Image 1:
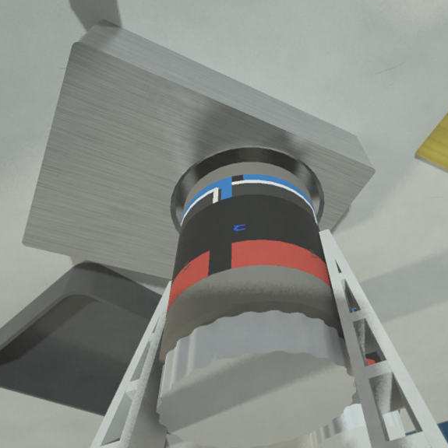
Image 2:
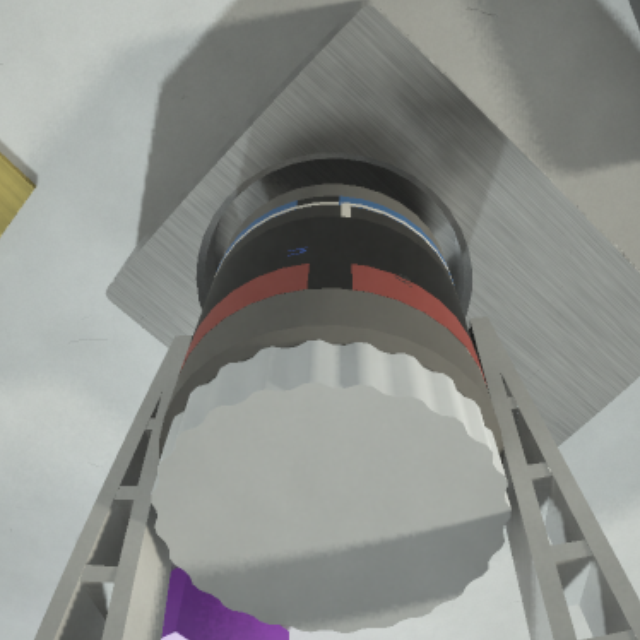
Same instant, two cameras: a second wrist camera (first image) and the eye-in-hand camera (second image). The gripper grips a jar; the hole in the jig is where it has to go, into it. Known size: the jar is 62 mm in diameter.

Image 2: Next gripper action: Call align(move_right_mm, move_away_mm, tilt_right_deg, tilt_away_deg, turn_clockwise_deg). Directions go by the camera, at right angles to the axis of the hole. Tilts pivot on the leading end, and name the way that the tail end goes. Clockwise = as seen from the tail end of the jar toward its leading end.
align(0.0, -0.4, 0, 0, 0)
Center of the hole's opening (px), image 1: (249, 210)
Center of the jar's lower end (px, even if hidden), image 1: (249, 212)
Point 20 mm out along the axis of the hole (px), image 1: (251, 240)
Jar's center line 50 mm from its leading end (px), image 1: (254, 298)
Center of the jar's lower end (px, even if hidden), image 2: (334, 291)
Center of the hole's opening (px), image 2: (334, 287)
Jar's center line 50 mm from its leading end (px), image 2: (332, 398)
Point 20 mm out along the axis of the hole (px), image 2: (332, 323)
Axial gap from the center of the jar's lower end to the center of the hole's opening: 2 mm
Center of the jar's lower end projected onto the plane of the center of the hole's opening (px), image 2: (334, 289)
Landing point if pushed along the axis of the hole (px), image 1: (249, 210)
